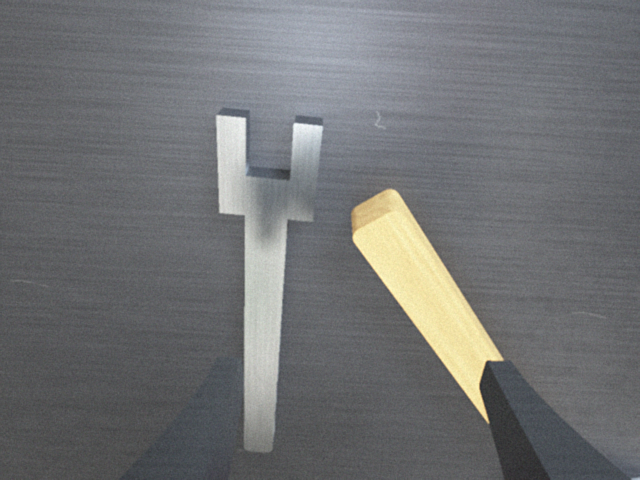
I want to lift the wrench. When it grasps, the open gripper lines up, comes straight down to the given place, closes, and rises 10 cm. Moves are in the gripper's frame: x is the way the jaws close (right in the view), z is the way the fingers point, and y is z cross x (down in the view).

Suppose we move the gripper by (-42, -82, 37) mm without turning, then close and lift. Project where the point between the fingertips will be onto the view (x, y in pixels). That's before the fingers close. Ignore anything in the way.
(210, 55)

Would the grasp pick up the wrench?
No.

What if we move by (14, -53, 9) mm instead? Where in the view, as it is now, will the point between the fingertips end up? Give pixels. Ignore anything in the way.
(427, 198)
